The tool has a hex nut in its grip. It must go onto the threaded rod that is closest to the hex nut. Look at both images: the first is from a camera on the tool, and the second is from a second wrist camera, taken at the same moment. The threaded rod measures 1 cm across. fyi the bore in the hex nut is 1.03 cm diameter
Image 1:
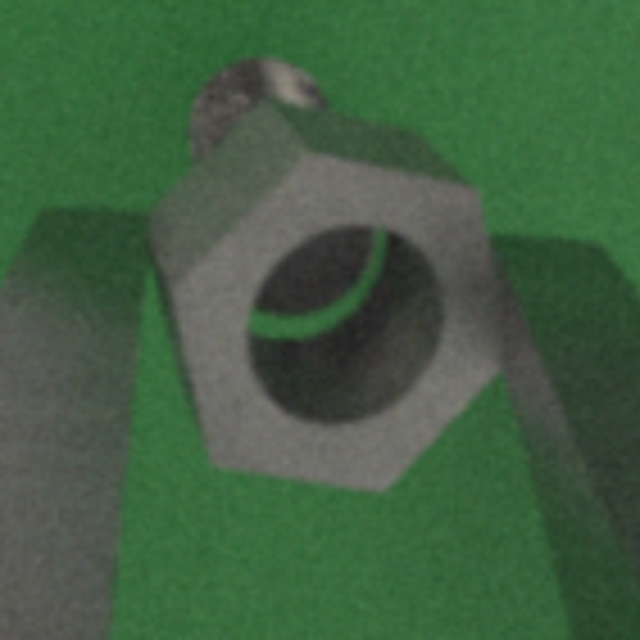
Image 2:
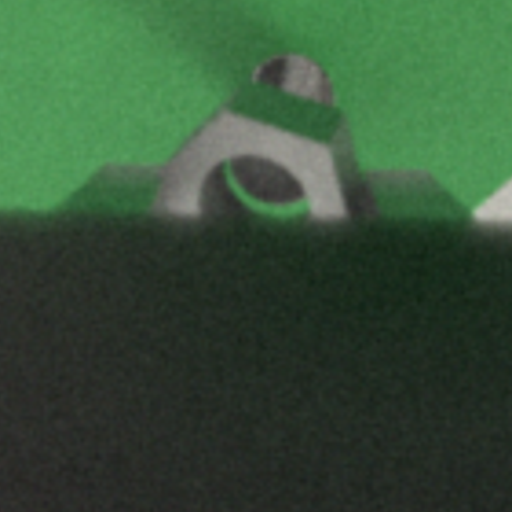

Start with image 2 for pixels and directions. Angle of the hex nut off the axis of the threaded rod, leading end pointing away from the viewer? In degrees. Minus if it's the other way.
-1.9
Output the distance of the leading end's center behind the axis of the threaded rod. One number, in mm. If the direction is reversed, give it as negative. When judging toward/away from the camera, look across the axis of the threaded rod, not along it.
0.0
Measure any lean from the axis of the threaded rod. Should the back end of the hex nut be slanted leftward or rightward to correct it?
It should be slanted rightward.
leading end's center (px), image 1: (297, 249)
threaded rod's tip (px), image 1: (293, 238)
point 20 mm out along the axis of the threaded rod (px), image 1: (359, 451)
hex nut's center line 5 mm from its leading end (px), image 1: (325, 292)
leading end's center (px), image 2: (276, 168)
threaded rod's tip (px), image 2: (277, 161)
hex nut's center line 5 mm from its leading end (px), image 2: (263, 191)
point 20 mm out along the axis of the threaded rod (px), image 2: (257, 265)
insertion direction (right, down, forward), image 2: [0.10, -0.41, 0.91]
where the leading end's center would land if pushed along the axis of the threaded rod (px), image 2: (277, 162)
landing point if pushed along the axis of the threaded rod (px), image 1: (293, 237)
